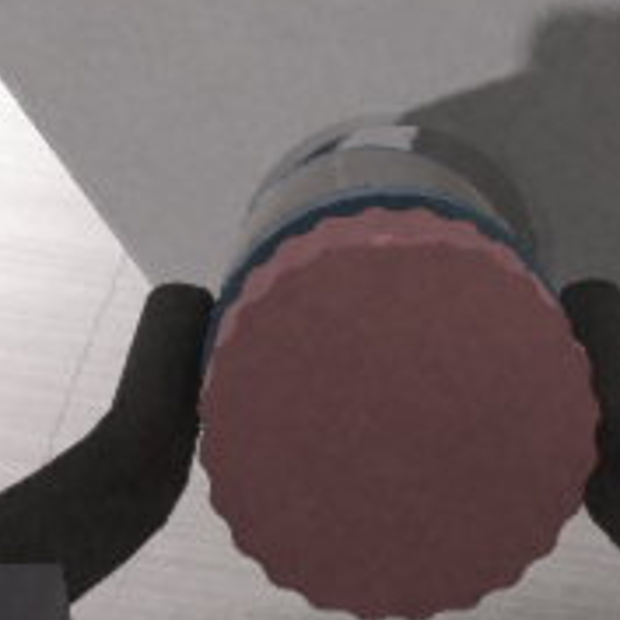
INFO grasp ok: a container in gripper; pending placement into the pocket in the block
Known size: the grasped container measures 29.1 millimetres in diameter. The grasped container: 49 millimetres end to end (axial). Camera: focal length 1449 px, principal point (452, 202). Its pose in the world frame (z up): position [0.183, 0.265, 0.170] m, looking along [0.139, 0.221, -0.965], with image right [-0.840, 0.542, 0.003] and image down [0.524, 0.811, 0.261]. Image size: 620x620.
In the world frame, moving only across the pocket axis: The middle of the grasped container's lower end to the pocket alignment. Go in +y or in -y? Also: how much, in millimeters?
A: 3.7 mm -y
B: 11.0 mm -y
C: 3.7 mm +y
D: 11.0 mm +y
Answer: C

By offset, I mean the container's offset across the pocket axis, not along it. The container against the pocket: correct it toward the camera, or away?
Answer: away

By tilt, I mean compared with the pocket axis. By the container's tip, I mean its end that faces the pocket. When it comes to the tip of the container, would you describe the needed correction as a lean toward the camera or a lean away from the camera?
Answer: Toward

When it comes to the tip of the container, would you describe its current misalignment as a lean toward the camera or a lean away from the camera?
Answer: Away

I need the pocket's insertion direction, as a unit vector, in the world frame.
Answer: [0.00, 0.00, -1.00]

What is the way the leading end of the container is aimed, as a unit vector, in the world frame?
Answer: [0.14, 0.04, -0.99]

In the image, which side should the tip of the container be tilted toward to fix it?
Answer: Right

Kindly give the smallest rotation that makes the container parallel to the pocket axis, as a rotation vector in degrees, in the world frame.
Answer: [-3, 8, 0]

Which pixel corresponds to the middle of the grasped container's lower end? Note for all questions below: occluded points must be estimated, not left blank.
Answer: (371, 285)

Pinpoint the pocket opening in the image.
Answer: (397, 268)

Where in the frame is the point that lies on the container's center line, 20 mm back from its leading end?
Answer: (381, 332)

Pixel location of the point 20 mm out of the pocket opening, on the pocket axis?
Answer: (390, 329)

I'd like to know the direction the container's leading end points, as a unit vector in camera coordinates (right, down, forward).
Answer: [-0.10, -0.15, 0.98]

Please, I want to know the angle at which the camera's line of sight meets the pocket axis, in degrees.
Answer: 18 degrees

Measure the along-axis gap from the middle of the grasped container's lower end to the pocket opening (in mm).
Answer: 15.7 mm

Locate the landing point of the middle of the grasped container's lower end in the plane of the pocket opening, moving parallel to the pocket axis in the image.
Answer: (378, 241)

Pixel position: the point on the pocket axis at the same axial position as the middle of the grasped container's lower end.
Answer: (392, 314)
